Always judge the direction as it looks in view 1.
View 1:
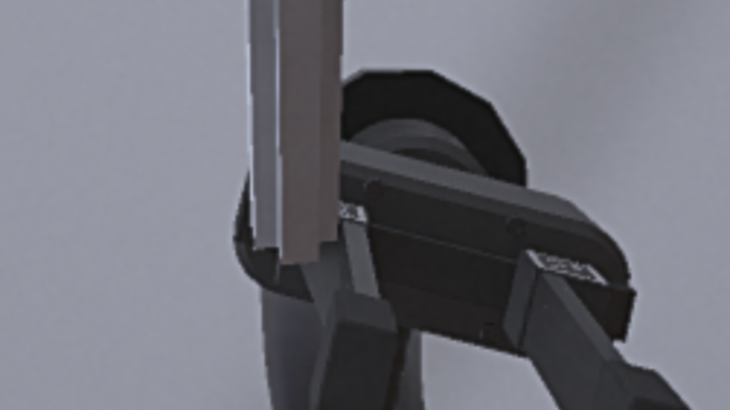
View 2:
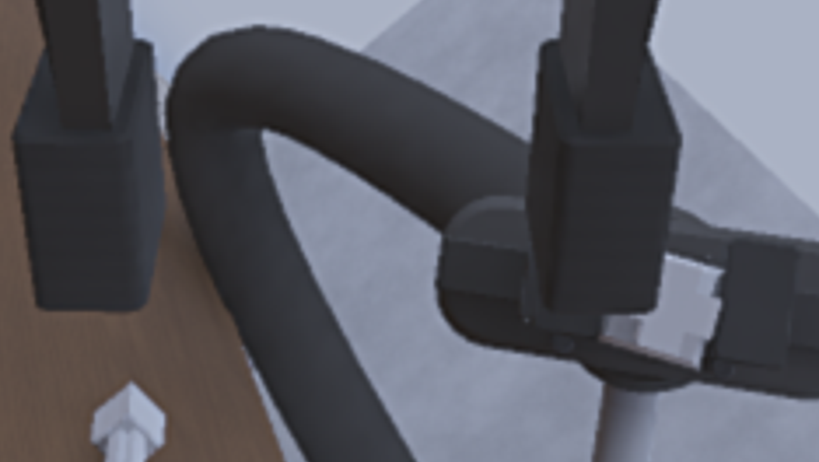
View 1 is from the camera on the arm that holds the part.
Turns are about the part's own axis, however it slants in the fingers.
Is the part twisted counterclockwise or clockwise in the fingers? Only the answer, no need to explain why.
Counterclockwise
